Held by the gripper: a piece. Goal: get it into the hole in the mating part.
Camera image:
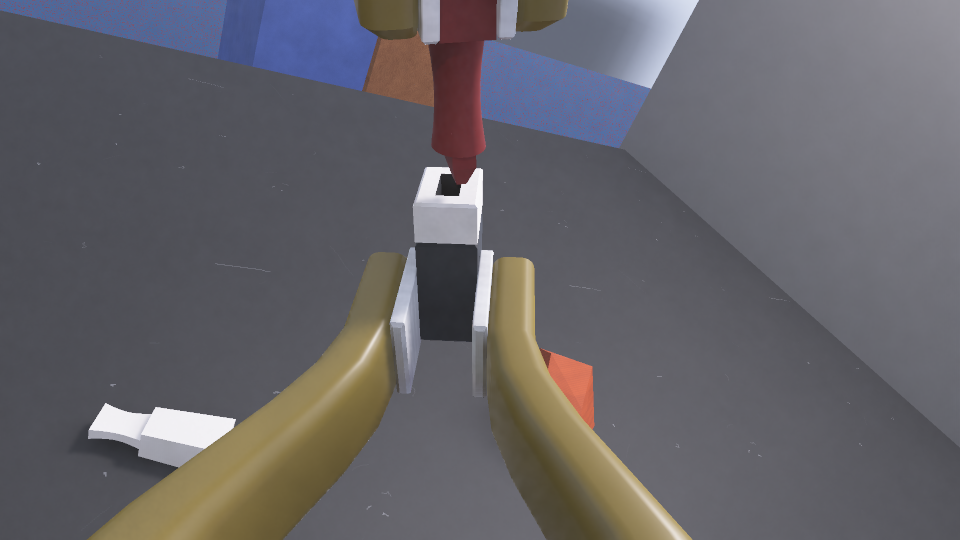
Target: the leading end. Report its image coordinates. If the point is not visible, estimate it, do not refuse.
(459, 179)

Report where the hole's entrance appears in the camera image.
(449, 184)

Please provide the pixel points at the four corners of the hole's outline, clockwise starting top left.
(440, 173), (463, 174), (459, 196), (435, 195)

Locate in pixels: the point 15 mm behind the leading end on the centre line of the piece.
(456, 67)

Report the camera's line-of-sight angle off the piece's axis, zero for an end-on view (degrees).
65

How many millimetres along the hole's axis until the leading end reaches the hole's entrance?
2.3 mm

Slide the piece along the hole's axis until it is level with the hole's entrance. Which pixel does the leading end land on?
(459, 194)

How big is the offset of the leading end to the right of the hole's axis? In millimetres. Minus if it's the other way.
1.3

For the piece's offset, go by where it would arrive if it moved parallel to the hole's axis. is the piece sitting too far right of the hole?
yes

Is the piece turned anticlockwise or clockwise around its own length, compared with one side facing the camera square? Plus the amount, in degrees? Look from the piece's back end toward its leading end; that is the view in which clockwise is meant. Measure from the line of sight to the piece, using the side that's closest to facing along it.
12° anticlockwise

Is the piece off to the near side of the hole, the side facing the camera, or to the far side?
near

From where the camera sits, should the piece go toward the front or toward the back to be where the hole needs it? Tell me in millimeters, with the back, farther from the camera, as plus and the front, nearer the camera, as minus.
+3.4 mm

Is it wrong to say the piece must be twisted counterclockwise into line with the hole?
Yes

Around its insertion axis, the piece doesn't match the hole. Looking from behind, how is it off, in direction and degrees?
Counter-clockwise by 17°
